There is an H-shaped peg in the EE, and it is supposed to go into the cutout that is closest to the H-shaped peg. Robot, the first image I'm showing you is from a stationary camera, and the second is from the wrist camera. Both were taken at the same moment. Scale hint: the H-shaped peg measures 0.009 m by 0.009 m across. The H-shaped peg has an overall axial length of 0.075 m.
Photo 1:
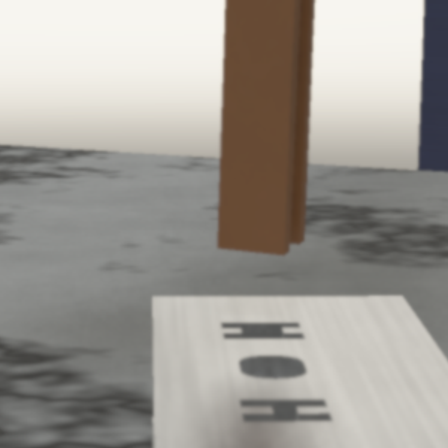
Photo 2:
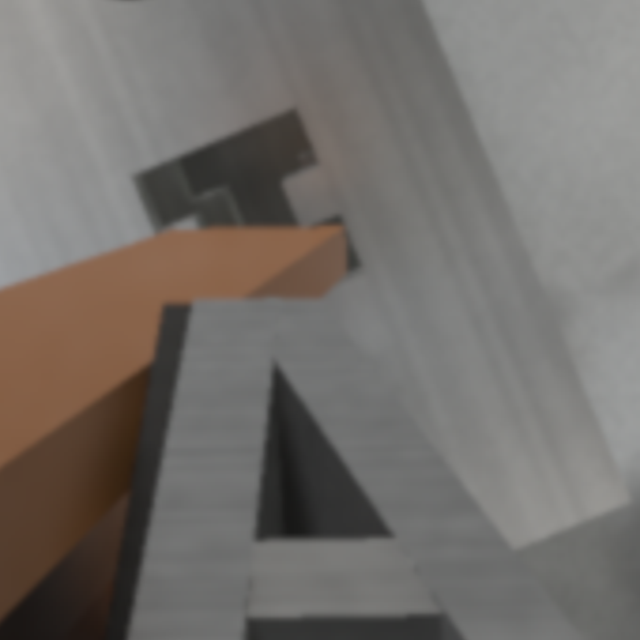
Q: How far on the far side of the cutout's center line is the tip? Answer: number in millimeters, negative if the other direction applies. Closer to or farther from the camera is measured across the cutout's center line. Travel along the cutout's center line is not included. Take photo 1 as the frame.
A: 3.8

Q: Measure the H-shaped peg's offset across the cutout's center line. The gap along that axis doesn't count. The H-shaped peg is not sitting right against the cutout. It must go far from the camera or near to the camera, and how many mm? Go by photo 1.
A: Near to the camera, by 3.8 mm.

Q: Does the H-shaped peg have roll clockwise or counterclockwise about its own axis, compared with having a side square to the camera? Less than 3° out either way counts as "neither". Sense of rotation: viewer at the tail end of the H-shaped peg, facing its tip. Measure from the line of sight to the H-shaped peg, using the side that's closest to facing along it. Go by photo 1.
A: Clockwise

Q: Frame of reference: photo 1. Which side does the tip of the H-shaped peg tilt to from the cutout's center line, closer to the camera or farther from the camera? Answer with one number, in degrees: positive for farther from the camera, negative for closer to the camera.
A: 4

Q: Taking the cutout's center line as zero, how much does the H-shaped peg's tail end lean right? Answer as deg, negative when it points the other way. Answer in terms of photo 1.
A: 1

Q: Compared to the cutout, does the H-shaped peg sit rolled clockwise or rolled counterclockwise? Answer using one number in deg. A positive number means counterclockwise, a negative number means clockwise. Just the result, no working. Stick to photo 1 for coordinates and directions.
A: -21

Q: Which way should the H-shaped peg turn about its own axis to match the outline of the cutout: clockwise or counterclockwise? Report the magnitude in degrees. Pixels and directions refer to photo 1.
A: Counterclockwise, 21°
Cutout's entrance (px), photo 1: [262, 330]
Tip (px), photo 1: [261, 244]
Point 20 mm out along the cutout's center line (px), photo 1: [264, 176]
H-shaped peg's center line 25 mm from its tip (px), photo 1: [268, 51]
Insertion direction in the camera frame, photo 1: [0.00, 0.97, 0.25]
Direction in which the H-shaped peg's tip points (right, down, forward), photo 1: [-0.01, 0.95, 0.32]
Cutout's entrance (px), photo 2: [247, 224]
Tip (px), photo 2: [260, 315]
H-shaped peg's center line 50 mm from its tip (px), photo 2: [46, 490]
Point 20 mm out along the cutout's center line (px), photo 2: [214, 271]
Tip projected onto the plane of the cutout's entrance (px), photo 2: [273, 286]
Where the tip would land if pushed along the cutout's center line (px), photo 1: [260, 324]

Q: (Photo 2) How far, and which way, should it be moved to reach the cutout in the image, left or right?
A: 1.5 mm left
